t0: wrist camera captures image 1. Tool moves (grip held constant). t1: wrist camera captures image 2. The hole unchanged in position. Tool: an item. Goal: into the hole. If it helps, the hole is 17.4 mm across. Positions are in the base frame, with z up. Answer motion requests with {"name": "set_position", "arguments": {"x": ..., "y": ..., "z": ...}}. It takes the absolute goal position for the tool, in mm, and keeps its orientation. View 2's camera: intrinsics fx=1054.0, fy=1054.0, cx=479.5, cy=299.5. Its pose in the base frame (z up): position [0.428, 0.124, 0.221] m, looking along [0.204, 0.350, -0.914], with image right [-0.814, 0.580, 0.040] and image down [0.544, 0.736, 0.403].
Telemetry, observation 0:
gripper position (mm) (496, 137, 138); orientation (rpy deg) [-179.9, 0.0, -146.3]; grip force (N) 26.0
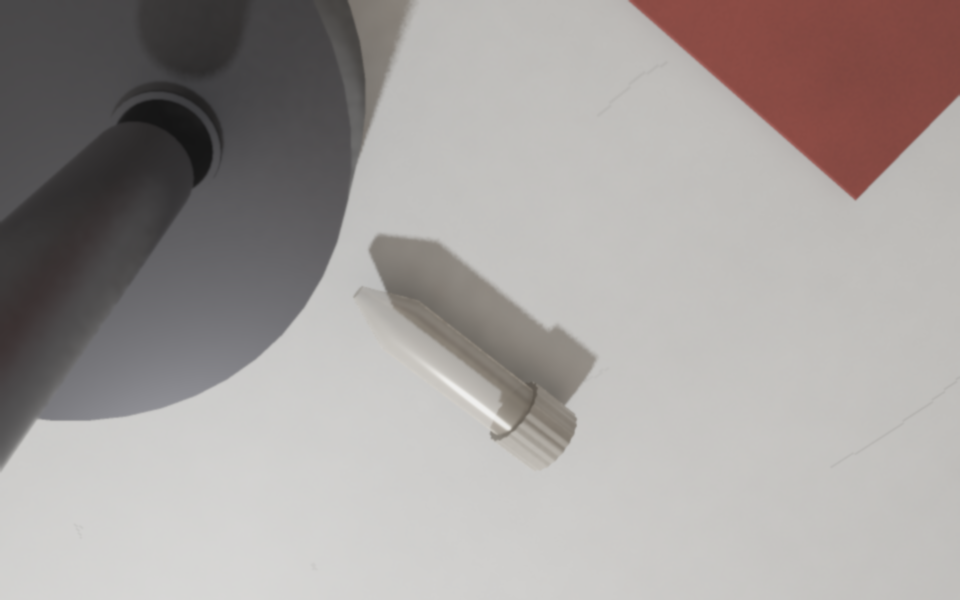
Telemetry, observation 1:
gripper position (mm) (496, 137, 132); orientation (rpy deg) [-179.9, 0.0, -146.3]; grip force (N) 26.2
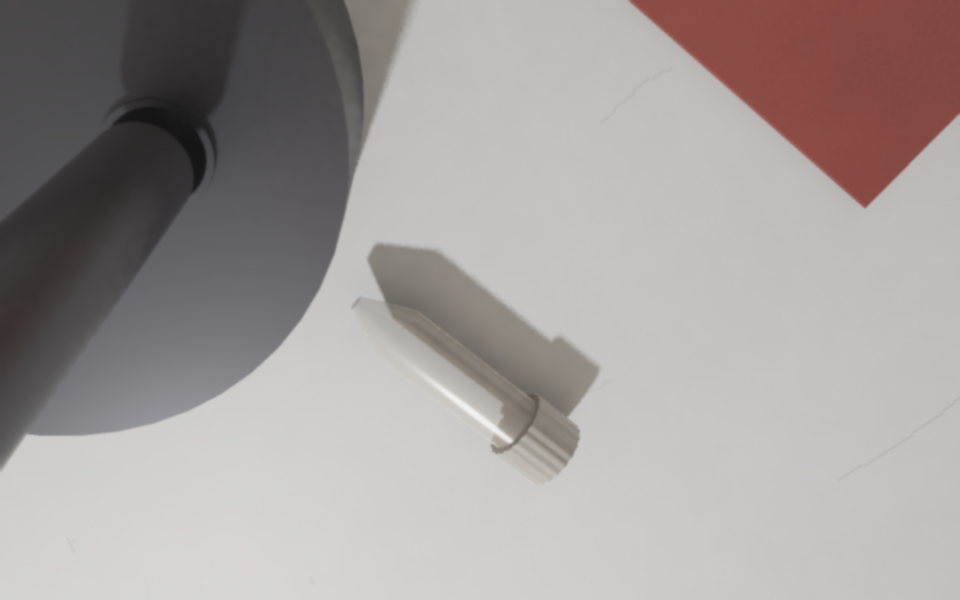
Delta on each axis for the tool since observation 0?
(0, 0, -6)
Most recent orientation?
[-179.9, 0.0, -146.3]
